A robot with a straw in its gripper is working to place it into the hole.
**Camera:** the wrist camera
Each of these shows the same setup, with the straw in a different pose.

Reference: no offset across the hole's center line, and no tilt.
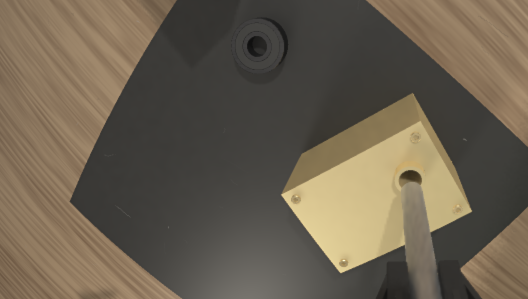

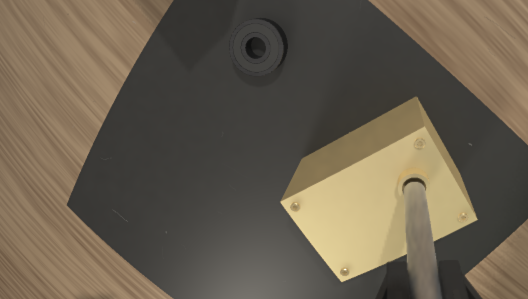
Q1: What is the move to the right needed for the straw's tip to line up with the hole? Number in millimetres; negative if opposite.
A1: 0.0
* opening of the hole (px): x=414, y=188

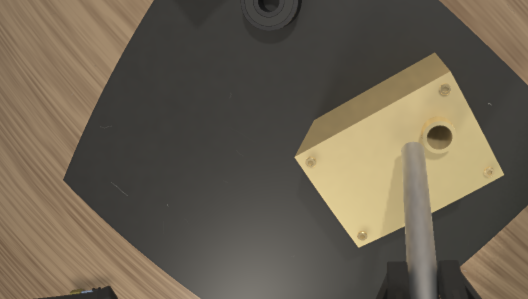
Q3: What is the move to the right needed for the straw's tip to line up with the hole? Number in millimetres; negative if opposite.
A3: 12.2
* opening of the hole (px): x=439, y=137

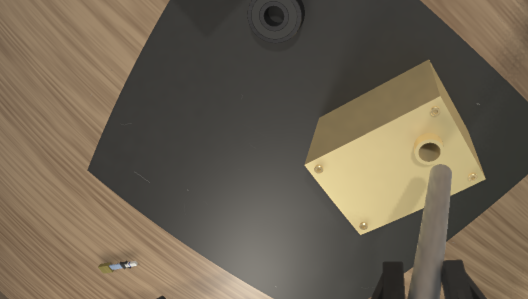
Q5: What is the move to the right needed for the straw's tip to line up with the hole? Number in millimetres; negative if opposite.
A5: -3.2
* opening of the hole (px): x=429, y=152

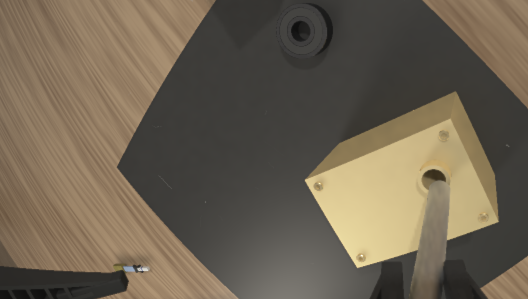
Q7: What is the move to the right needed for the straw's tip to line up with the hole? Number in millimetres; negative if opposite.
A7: -3.4
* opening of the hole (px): x=433, y=180
